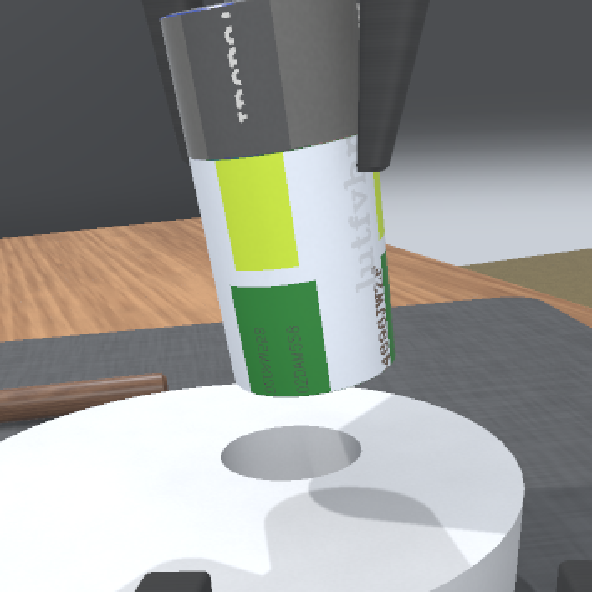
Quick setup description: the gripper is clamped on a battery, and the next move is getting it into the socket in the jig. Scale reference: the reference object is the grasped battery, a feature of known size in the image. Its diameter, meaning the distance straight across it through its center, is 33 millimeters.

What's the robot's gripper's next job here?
Tilt the battery's tail end 6° right and 3° to the far side, pivoting on its leading end. Shift the battery 6.3 mm left and 19.2 mm to the far side. Then guide it straight in.
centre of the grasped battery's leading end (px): (314, 366)
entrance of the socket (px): (291, 451)
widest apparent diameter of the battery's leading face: 161 px
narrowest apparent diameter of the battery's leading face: 56 px
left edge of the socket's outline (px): (220, 455)
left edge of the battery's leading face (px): (235, 378)
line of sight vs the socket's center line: 68°
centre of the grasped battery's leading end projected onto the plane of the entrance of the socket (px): (320, 483)
